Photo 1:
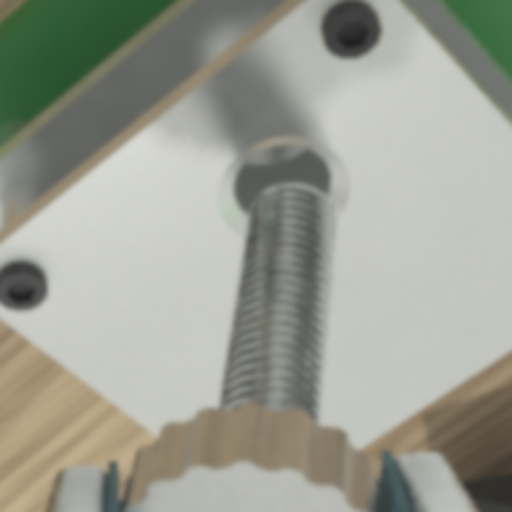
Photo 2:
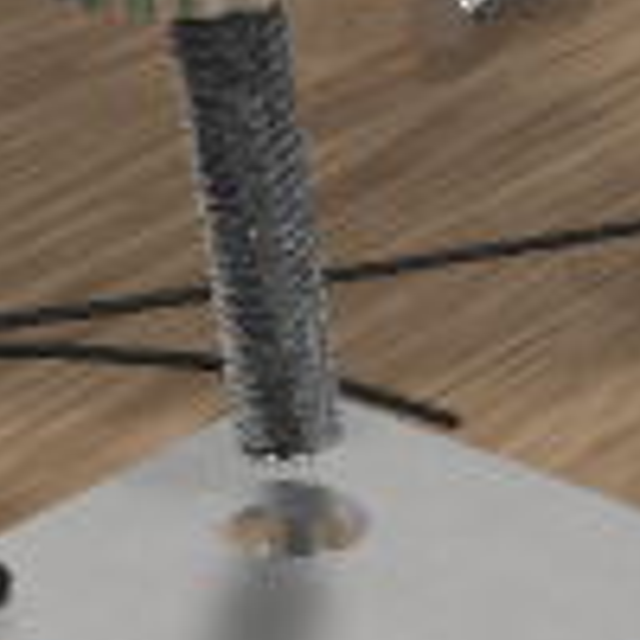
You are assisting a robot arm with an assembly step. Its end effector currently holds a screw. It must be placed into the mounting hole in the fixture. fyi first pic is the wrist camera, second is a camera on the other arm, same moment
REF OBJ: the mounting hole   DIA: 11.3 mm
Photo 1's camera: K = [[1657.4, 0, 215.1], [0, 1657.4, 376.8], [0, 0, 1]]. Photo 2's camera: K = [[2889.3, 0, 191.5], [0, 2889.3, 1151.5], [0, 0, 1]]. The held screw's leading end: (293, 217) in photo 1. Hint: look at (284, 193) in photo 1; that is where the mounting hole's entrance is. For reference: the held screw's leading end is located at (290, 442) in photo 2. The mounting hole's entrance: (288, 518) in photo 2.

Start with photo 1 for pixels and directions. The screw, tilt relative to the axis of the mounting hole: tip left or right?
right
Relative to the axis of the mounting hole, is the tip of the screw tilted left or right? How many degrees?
right, 12 degrees
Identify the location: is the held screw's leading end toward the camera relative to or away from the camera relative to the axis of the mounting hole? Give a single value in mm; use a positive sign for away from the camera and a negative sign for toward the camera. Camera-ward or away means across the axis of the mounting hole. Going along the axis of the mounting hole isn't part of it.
-1.4
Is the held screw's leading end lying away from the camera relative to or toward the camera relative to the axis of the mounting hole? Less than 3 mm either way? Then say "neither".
neither
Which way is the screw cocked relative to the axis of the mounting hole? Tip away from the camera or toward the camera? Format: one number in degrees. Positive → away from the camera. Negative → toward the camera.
3
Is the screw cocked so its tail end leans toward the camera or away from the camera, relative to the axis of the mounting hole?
toward
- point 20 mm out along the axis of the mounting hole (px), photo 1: (309, 305)
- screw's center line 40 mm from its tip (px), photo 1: (261, 476)
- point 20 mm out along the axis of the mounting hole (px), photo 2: (303, 309)
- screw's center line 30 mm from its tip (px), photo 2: (240, 121)
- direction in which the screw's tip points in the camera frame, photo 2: [0.16, 0.74, 0.65]
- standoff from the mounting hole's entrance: 6.8 mm
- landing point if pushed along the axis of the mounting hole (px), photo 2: (286, 510)
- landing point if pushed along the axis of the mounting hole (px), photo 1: (285, 182)
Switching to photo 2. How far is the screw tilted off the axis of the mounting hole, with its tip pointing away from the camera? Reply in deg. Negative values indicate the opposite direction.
3
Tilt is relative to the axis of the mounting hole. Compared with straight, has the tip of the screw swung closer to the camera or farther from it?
farther
